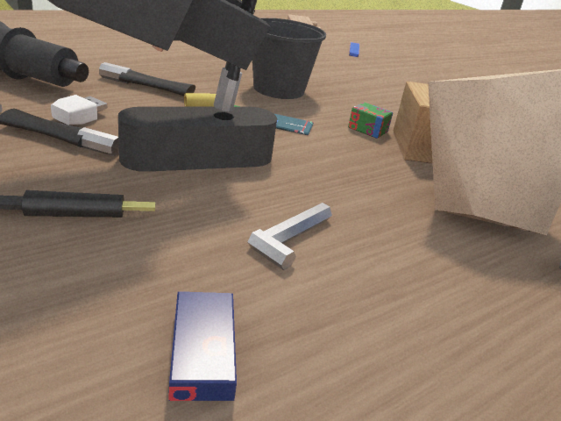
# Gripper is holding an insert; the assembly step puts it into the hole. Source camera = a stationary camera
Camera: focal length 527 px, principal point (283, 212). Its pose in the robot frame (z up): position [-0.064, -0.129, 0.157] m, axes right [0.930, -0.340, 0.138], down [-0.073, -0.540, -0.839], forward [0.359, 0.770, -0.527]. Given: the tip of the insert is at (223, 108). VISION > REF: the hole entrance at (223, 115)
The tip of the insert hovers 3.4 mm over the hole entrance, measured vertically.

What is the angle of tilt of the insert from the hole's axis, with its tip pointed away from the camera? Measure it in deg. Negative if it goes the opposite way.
-8

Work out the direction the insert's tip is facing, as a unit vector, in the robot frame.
[-0.18, -0.08, -0.98]

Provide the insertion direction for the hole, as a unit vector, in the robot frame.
[0.00, 0.00, -1.00]

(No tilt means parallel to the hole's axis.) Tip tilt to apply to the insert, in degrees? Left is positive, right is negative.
-9°

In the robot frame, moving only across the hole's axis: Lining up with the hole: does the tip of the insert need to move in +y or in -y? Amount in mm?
1.5 mm -y
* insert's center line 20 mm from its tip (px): (232, 69)
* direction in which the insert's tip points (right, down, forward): [-0.28, 0.88, 0.39]
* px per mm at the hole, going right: 2.0
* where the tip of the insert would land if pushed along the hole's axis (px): (222, 114)
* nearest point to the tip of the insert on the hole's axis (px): (224, 109)
